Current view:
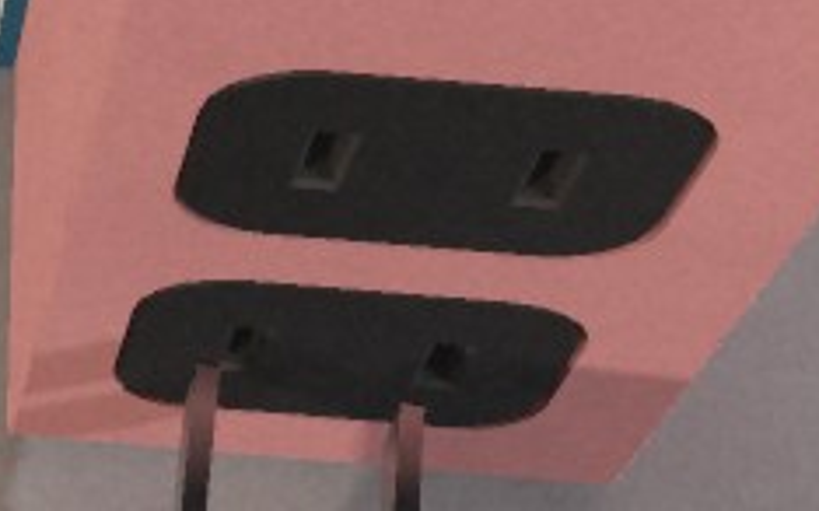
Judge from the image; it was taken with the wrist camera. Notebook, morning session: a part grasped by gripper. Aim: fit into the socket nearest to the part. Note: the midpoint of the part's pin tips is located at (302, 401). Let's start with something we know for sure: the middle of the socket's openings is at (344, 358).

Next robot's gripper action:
Tilt the part's rear end 6° right and 6° away from the camera, pivoting on its leading end. Shift the part 3 mm right and 2 mm away from the camera. Then slide it straight in.
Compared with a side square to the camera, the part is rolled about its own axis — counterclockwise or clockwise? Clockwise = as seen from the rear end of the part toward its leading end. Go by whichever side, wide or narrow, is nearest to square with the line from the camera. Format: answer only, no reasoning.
Clockwise
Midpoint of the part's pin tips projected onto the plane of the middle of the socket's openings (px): (301, 347)
